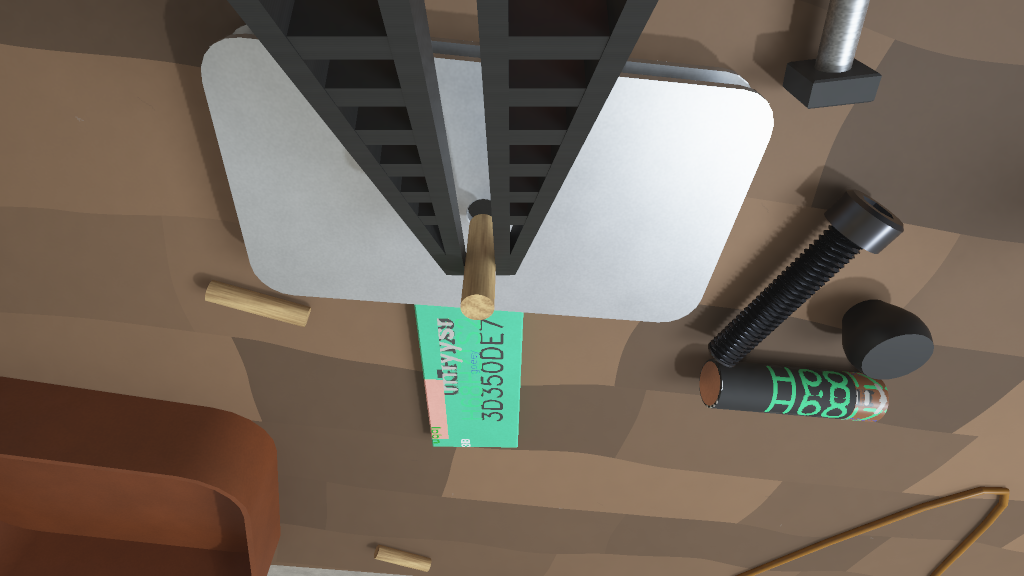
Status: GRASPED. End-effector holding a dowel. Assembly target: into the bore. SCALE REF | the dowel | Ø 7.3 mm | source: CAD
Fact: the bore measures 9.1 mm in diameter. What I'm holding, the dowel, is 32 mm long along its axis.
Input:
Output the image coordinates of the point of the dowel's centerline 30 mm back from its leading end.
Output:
x=477, y=300

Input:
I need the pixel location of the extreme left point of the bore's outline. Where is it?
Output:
x=467, y=212

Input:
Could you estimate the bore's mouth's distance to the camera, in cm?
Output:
14.7 cm

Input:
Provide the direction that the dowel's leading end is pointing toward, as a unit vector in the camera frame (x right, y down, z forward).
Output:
[0.00, -0.63, 0.77]

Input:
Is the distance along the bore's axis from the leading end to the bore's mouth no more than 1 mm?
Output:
no

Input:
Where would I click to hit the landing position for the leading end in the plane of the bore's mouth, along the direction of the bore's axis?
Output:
x=484, y=212

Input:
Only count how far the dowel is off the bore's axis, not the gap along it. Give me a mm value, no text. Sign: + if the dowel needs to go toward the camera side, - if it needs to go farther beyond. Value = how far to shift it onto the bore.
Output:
-0.7

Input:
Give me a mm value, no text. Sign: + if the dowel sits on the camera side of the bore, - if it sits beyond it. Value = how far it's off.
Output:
0.7
